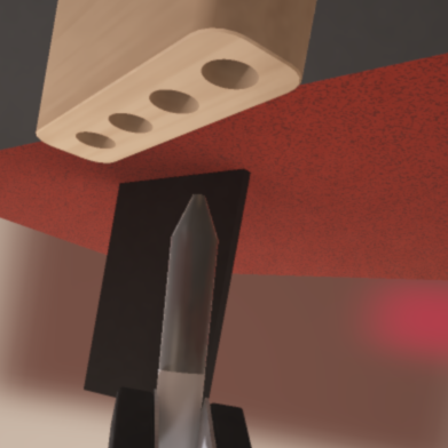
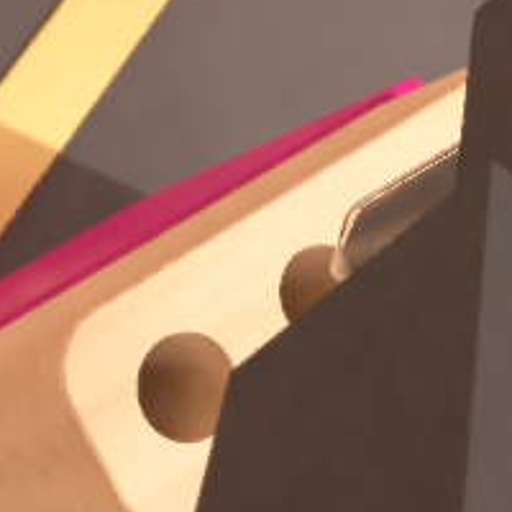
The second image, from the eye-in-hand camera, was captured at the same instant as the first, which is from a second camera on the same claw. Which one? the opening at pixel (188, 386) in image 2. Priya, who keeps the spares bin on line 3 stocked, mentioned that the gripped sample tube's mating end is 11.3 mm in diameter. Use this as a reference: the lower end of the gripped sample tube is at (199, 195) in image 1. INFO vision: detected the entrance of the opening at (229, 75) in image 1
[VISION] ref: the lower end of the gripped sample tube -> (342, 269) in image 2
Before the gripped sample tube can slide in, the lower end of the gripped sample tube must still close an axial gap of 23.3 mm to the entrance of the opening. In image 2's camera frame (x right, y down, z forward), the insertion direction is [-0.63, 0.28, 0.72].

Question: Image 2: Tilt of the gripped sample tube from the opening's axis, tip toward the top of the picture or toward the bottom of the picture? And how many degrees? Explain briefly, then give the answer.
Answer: Tip at (342, 269)
10 mm back along its center line: (387, 244)
If it were straight, that would be at (392, 253)
The difference has a component of 9.4 px toward the top of the picture
At about 9.61 px/mm, that's 9.4 / 9.61 = 1.0 mm
Its back end leans asin(1.0 / 10) = 6° that way, so its tip points toward the bottom of the picture
Answer: 6 degrees down
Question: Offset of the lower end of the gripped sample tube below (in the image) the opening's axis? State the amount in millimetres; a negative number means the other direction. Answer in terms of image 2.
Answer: -7.6
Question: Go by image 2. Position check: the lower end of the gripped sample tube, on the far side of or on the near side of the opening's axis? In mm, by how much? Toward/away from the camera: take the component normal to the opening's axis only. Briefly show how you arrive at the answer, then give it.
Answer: Image 2: tip at (342, 269), opening at (188, 386)
Image 1: tip at (199, 195), opening at (229, 75)
Let g be the gap along the axis, d the offset away from image 2's camera, and s the offset downward in image 2
s ≈ -7.6 mm
In image 2 it looks 18.4 mm out along the axis: 0.46 g + 0.89 d + 0.04 s = 18.4
In image 1 it looks 26.0 mm out along the axis: 0.9 g + 0.28 d - 0.34 s = 26.0
Solving: g = 23.2 mm, d = 9.0 mm
Answer: 9.0 mm to the far side
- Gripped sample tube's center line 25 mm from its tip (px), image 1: (188, 301)
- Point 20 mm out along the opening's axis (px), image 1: (213, 167)
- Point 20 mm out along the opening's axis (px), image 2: (275, 363)
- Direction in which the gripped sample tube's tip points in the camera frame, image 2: [-0.58, 0.37, 0.72]
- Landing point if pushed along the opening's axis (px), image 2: (238, 303)
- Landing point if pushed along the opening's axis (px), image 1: (216, 97)
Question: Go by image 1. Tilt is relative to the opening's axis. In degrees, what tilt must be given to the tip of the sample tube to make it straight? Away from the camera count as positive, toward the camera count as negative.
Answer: +3°
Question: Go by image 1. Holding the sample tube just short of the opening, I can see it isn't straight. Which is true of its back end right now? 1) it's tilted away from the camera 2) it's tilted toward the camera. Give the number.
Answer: 1
